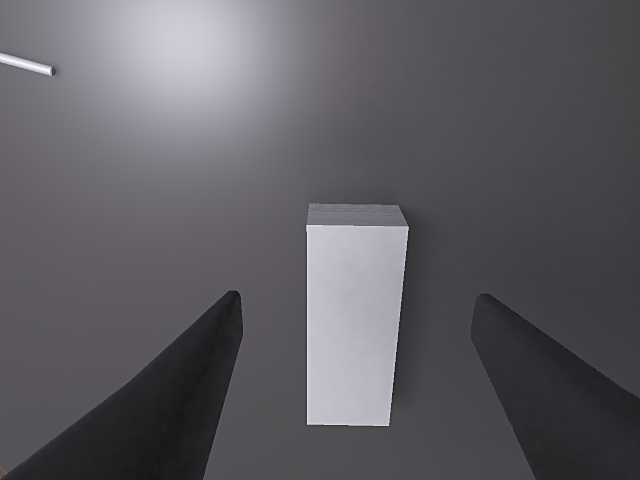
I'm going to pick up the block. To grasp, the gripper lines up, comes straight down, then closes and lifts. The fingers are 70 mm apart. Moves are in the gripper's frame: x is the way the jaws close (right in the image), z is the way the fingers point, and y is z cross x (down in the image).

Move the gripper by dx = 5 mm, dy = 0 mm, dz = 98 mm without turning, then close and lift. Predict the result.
It's held firmly, and lifts cleanly.

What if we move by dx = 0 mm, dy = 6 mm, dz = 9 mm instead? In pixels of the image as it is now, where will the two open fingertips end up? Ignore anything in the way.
(248, 312) and (461, 314)

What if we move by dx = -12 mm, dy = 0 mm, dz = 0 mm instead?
(203, 312) and (433, 315)

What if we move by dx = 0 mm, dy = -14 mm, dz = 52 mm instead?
(263, 212) and (437, 214)

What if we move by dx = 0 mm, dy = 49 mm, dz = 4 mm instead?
(252, 423) and (449, 426)
